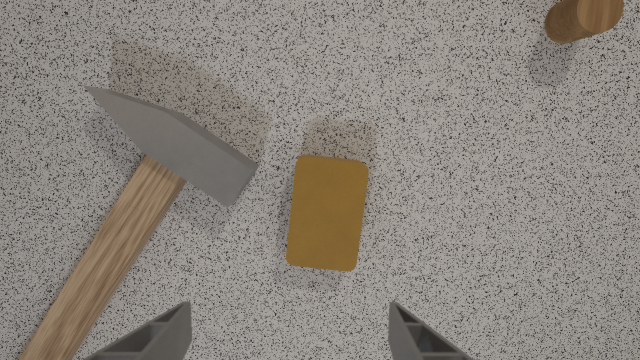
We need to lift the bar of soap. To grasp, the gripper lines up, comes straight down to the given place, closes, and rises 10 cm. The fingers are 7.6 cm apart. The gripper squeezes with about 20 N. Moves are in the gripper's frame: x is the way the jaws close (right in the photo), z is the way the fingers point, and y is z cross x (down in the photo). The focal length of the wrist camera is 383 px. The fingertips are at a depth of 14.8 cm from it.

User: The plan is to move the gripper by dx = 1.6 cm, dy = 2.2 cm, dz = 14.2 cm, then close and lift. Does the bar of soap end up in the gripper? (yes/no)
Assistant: yes
